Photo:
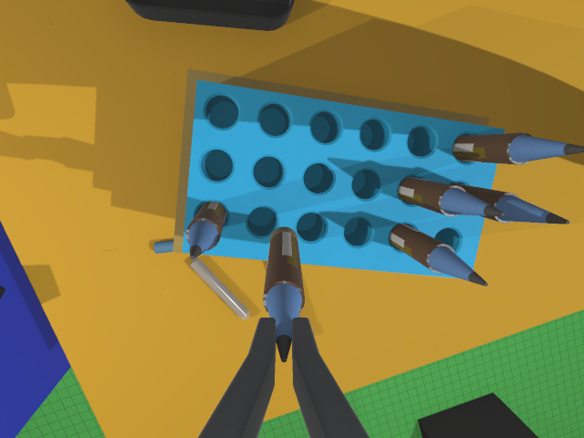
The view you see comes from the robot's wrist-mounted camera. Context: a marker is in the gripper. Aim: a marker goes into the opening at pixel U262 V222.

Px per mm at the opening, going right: 1.4
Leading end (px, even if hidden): (283, 239)
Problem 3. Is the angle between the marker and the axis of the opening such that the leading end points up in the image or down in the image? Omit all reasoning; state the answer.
Up
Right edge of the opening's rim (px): (277, 221)
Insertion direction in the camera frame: [-0.12, -0.19, 0.97]
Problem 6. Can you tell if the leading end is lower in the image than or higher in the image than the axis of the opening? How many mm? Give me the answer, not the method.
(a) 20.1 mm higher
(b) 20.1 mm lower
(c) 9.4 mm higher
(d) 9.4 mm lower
d
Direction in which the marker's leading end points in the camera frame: [-0.02, -0.24, 0.97]
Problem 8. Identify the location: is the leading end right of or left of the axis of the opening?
Right
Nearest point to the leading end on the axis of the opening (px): (263, 226)
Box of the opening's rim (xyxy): [247, 207, 277, 236]
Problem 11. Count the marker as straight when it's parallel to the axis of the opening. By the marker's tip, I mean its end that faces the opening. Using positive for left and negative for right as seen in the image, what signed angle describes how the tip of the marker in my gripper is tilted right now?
-5.9°
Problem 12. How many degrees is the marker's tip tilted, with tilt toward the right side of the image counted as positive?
5.9°
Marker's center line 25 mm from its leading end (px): (283, 251)
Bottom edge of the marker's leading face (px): (284, 250)
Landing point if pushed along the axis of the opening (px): (281, 234)
